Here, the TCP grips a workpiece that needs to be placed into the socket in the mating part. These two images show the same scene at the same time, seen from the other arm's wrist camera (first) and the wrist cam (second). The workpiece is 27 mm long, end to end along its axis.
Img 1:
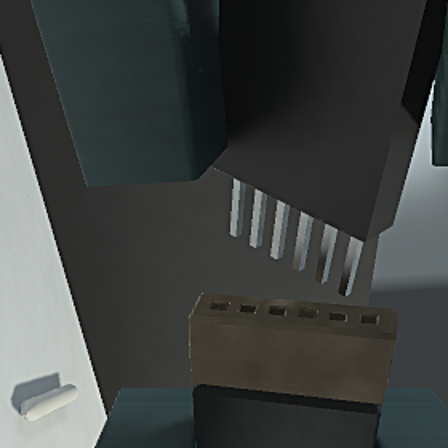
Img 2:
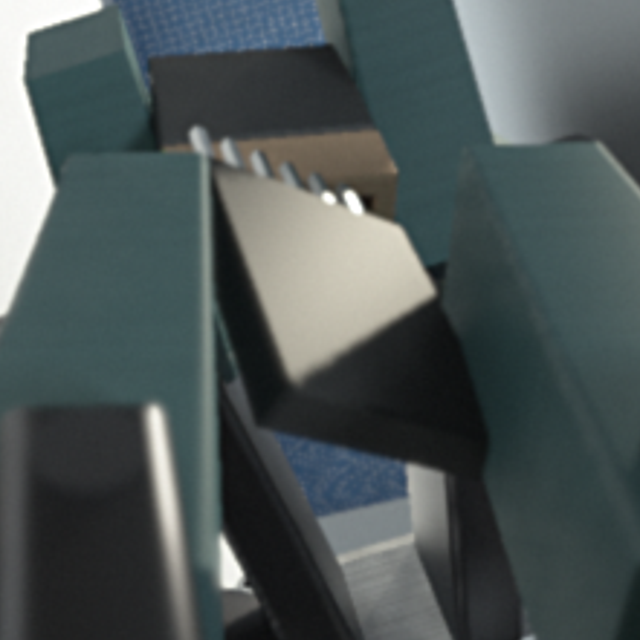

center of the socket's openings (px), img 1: (292, 311)
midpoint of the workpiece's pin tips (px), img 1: (287, 262)
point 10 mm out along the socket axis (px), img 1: (300, 188)
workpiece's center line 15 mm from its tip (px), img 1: (316, 69)
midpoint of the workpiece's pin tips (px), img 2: (272, 161)
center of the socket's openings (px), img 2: (285, 210)
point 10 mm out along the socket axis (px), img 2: (309, 289)
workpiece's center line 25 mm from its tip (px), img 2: (383, 416)
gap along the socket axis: 2 mm
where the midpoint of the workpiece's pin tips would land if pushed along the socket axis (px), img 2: (268, 148)
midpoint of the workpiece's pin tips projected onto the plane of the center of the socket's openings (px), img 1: (286, 280)

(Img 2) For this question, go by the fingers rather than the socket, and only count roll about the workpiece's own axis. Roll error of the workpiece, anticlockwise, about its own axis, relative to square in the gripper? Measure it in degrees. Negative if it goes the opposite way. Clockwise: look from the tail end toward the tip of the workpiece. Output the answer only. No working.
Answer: -32

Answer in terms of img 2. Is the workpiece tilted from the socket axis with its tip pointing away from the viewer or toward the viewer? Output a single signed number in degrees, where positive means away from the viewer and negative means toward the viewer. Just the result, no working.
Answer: -6

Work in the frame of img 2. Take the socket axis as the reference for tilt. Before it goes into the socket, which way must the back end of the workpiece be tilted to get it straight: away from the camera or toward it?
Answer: The back end must be tilted 6° toward the camera.

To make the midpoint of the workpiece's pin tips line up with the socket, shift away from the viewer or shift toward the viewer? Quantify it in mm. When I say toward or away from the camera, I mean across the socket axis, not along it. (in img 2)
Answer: away, 6 mm

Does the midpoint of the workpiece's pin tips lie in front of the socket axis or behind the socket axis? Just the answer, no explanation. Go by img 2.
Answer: in front

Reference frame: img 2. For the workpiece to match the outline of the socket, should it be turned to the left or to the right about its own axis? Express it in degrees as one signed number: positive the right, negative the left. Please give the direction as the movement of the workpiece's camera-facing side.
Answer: -32

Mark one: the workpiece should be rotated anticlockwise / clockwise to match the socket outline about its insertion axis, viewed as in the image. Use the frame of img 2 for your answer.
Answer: anticlockwise

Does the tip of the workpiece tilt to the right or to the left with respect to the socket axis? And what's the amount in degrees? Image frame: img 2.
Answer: left, 4°

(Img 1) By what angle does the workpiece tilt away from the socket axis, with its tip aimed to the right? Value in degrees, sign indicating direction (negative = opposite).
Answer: -5

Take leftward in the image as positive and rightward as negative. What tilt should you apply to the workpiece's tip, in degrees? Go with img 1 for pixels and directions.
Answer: -5°
